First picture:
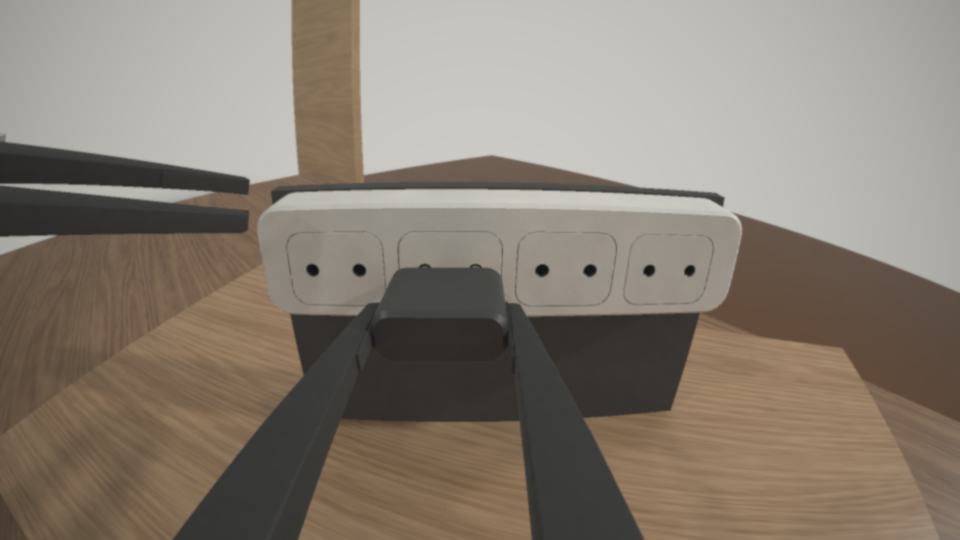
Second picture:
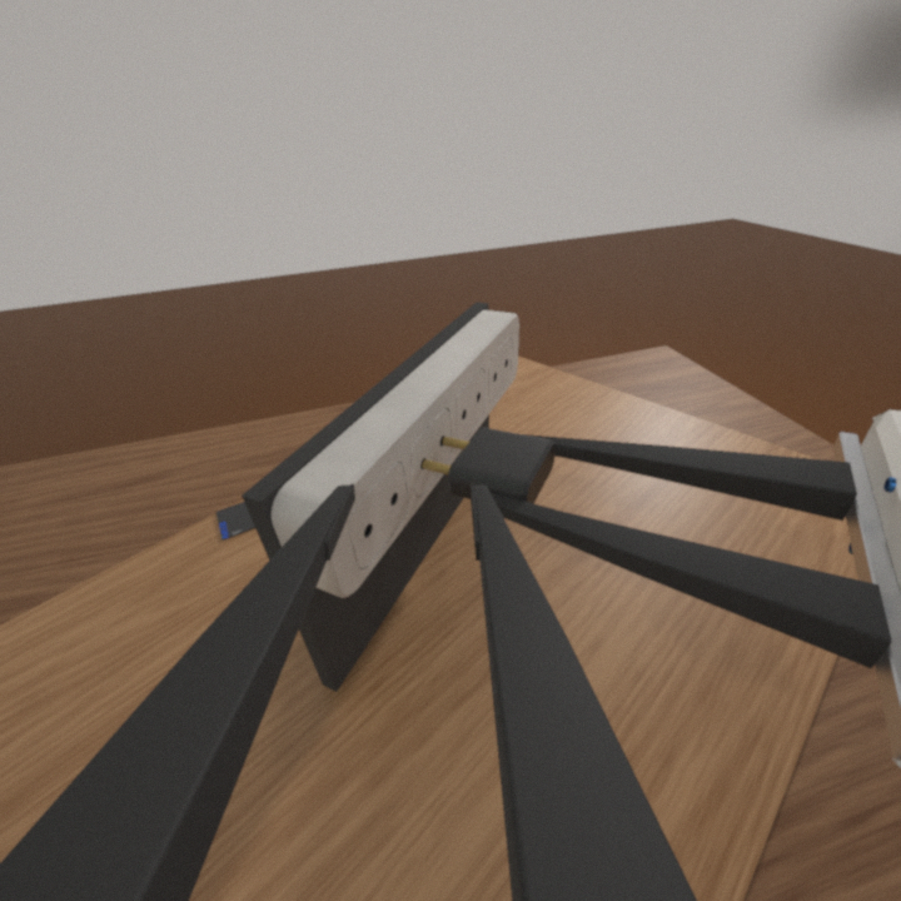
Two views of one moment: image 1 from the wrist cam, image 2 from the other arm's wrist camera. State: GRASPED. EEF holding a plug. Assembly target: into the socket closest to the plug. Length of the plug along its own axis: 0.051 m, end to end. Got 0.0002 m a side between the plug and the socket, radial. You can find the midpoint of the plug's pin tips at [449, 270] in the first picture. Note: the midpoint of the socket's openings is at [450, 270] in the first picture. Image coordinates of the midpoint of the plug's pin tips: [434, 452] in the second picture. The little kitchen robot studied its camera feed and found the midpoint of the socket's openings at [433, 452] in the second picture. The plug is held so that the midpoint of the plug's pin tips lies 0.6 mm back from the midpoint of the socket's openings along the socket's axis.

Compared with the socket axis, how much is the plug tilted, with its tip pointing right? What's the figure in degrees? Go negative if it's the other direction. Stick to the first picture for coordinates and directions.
2

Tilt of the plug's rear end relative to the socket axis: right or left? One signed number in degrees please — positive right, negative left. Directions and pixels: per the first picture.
-2

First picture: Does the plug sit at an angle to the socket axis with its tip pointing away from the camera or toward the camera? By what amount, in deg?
Away, 3 degrees

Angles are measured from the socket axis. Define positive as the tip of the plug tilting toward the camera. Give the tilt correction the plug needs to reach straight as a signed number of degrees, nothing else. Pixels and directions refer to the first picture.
3
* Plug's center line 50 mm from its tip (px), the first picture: [438, 337]
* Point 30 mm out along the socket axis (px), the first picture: [447, 309]
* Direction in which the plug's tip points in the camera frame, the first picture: [0.00, -0.36, 0.93]
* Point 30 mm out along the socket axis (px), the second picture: [494, 466]
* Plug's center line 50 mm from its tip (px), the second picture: [539, 475]
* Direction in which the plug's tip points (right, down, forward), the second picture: [-0.88, -0.19, 0.43]
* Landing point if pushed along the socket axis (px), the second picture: [433, 451]
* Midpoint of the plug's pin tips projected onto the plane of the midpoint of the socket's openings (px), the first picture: [449, 270]
